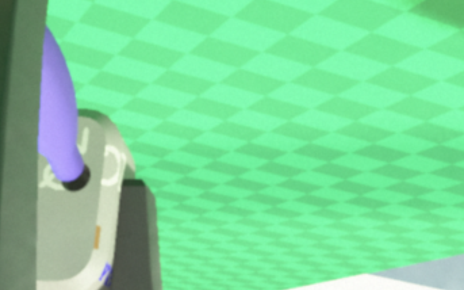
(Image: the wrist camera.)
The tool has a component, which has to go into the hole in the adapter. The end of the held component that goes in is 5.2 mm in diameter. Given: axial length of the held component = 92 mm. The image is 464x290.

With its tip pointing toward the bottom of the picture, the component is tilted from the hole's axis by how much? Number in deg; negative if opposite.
11
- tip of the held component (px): (68, 167)
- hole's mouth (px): (75, 176)
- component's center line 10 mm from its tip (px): (57, 140)
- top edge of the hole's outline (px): (77, 161)
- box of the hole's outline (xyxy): [59, 161, 90, 191]
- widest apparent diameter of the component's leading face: 32 px
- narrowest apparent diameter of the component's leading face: 26 px
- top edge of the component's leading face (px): (71, 153)
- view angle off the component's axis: 29 deg
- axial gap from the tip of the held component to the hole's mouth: 6 mm
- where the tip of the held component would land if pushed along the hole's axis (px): (75, 175)
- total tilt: 11 deg
